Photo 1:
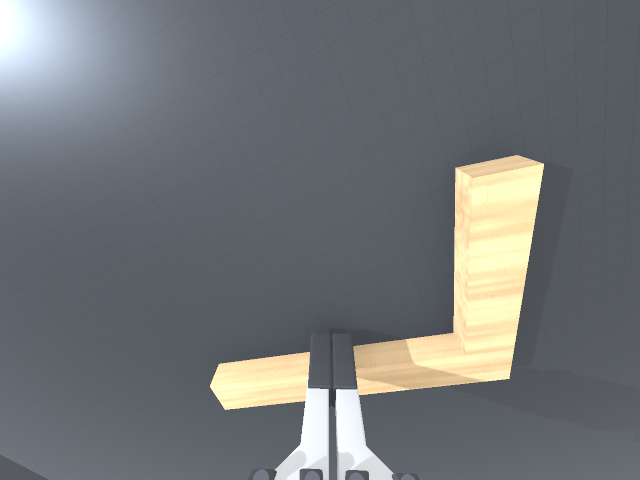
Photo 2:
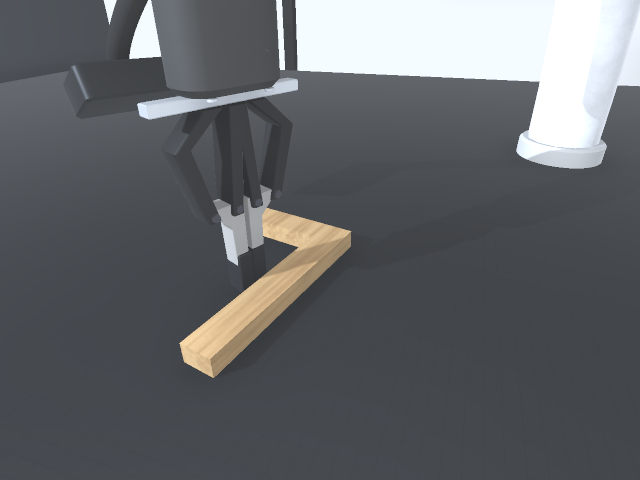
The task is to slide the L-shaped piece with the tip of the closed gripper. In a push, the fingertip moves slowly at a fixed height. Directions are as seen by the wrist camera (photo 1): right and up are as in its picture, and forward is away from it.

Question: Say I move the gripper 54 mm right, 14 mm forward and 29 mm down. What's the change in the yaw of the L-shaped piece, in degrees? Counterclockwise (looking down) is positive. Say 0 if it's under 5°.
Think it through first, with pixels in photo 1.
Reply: The push goes from [331, 343] to [429, 386].
In photo 1, it goes mostly right.
The center of mass is at [394, 339].
The push's line passes below the center of mass.
Pushing right, below the center of mass, turns it counterclockwise.
Answer: 36
